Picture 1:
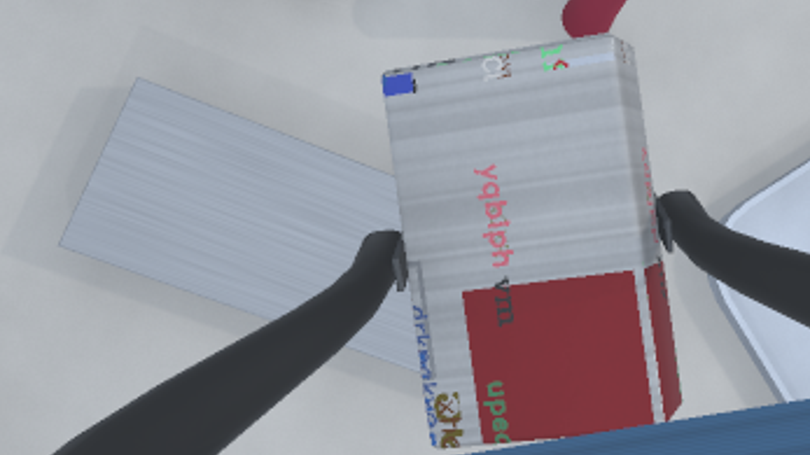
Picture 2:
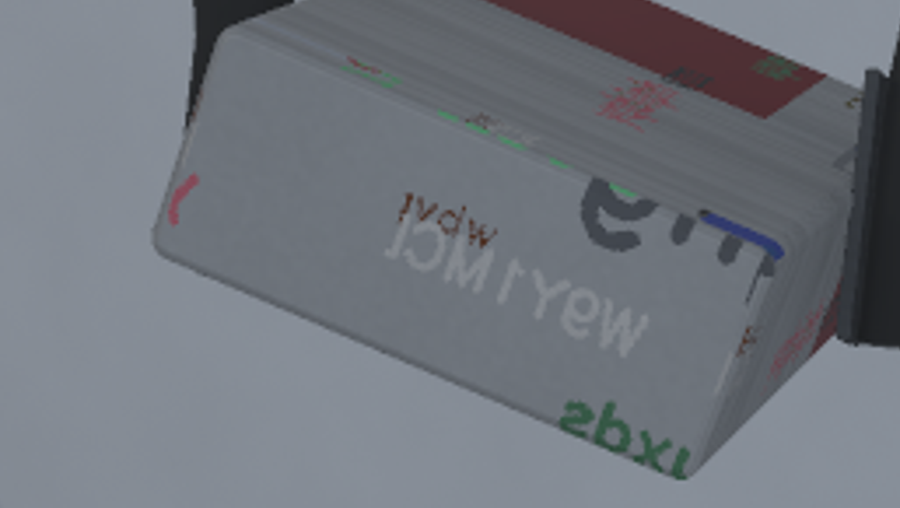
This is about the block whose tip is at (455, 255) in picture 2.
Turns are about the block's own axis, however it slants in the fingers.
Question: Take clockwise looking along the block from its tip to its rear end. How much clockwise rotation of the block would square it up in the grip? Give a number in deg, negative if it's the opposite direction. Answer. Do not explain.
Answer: -17.5
